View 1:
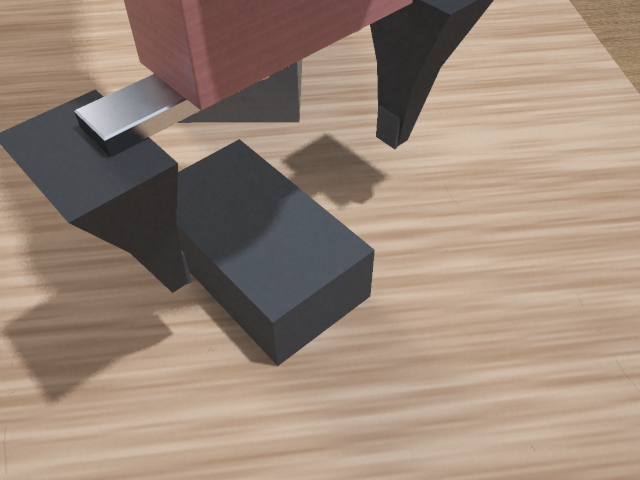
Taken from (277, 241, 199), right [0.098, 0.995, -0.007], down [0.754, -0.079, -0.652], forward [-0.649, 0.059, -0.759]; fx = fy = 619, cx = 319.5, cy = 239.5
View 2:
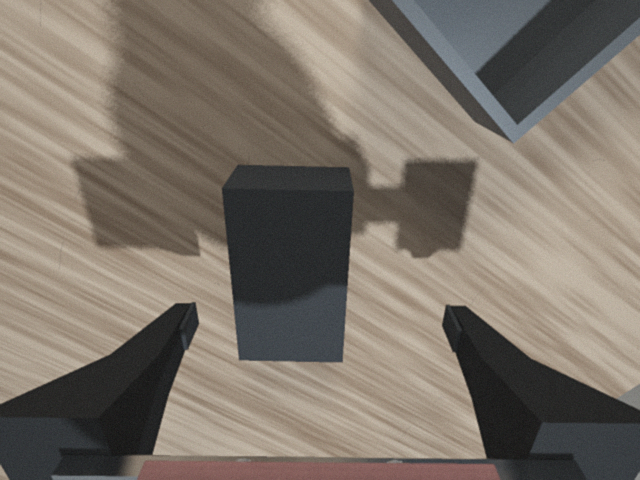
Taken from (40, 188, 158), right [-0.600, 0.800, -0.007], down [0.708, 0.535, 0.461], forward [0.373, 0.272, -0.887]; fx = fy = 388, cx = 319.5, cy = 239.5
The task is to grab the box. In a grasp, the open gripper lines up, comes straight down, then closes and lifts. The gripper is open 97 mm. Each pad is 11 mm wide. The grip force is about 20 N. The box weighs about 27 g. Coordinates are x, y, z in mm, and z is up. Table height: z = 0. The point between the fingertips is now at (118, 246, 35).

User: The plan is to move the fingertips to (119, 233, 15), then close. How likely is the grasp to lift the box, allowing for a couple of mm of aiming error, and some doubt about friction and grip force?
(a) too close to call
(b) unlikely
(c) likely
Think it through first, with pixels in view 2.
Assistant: Open fingertips: (184, 270) and (407, 272)
Their height above the table: 15 mm
Way in: clear.
The fingers overlap it by 14 mm from their tips.
Width at the pads: 45 mm
Once gripped, the pads press on it head-on.
Weight: about 27 g
Center of mass: (292, 267), 2 mm horizontally from the middle of where it's gripped
The pads can hold that.
Answer: c
